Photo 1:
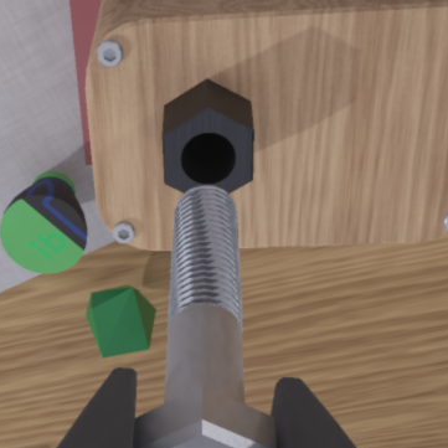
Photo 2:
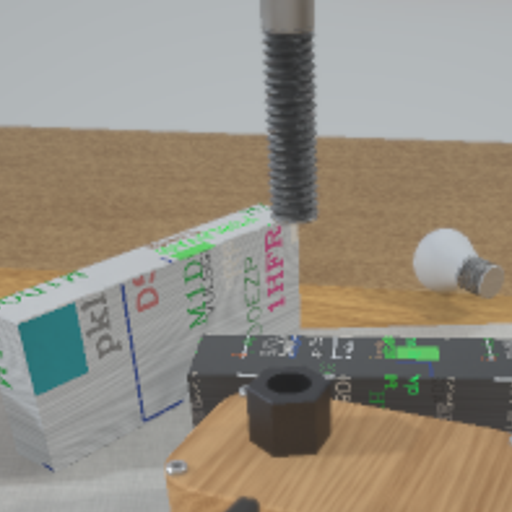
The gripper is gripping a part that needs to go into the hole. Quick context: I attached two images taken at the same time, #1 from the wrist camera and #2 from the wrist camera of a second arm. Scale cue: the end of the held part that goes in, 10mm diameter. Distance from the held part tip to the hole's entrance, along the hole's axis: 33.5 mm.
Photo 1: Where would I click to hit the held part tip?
(205, 212)
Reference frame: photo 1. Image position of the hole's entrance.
(208, 158)
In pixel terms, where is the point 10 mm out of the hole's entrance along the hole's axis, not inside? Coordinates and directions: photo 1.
(208, 183)
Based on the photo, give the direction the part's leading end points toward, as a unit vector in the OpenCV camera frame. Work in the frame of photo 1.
[0.07, -0.66, 0.75]
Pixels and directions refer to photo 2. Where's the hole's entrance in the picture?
(288, 383)
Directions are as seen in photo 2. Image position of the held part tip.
(294, 218)
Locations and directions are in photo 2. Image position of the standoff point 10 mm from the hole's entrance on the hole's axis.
(287, 341)
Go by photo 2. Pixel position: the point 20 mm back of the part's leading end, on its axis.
(290, 108)
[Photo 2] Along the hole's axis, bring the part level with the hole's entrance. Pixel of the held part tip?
(298, 369)
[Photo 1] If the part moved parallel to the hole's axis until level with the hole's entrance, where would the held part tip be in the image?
(204, 123)
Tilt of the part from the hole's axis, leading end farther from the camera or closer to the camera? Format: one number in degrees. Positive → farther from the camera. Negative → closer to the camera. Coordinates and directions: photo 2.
0
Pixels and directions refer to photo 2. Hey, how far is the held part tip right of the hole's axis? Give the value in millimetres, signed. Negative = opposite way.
+2.2
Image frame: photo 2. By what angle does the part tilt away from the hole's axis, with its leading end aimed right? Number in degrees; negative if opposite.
0
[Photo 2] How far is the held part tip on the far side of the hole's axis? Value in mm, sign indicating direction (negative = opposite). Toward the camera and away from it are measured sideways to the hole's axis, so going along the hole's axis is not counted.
+6.6
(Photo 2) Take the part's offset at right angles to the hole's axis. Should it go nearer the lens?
Yes
